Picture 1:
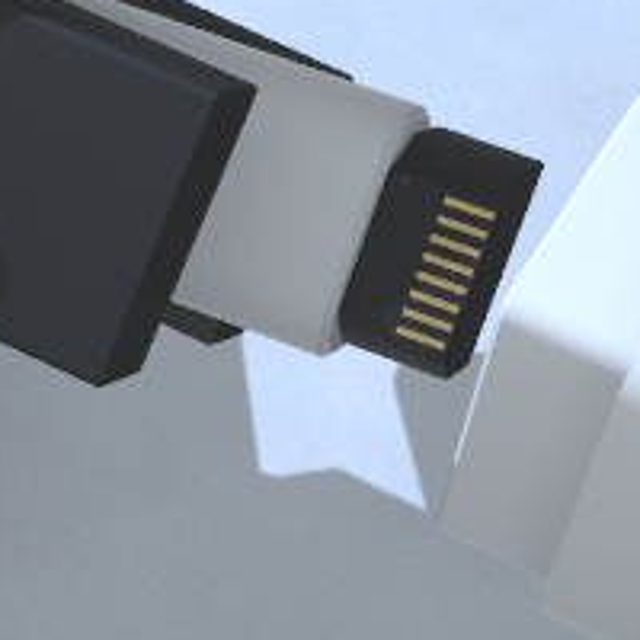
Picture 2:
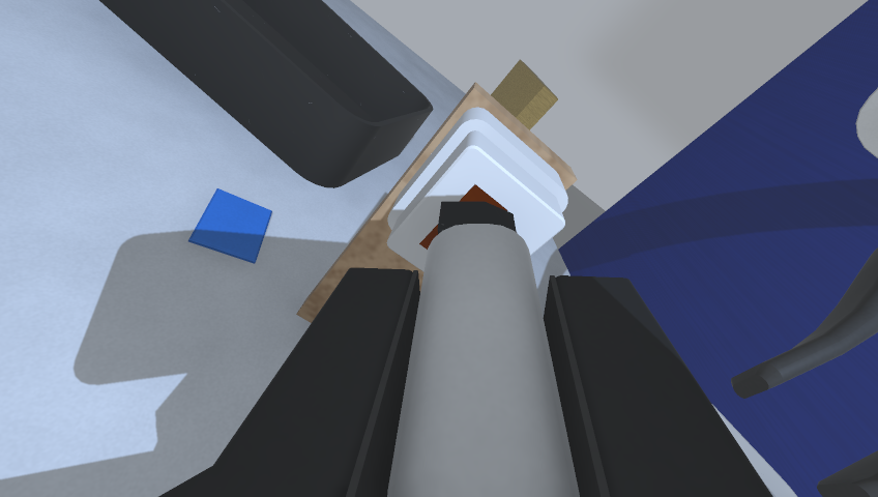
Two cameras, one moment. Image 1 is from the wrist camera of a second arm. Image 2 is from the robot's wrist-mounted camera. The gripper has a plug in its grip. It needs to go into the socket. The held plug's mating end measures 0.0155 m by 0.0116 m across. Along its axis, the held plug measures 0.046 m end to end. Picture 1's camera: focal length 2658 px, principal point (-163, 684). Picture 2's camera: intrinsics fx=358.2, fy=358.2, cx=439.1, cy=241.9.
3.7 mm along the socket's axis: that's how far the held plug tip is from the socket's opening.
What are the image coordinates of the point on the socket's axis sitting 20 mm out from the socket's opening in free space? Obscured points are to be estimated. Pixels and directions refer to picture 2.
(465, 310)
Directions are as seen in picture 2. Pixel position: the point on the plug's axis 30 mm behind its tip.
(479, 405)
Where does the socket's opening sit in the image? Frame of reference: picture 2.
(471, 235)
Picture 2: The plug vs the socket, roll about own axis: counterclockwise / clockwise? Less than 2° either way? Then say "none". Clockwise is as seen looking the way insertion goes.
counterclockwise
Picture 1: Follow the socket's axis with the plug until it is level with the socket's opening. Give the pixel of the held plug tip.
(540, 298)
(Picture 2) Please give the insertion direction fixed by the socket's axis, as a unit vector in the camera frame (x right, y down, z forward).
[0.12, -0.53, 0.84]
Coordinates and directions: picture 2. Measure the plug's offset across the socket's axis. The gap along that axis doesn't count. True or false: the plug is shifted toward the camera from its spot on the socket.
True
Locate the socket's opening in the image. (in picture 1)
(534, 315)
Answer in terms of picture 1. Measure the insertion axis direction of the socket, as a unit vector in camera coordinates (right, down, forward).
[0.84, 0.46, -0.29]
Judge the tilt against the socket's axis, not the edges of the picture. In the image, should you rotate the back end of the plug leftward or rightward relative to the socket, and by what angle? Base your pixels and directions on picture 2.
Leftward, 3°
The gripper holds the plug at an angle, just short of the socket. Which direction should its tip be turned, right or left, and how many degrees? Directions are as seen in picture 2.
Right, 3 degrees
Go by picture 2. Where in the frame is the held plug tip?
(476, 239)
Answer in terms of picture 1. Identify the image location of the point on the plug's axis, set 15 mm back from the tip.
(292, 203)
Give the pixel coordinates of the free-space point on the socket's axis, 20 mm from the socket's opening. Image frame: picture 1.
(280, 198)
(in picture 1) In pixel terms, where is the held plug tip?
(491, 275)
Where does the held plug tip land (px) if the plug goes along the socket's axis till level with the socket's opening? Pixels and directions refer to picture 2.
(477, 228)
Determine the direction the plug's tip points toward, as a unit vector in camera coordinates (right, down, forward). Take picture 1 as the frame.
[0.88, 0.38, -0.29]
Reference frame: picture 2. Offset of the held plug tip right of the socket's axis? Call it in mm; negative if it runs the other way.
1
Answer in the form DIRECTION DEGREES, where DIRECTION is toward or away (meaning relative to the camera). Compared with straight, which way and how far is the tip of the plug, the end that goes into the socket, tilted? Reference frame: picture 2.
toward 4
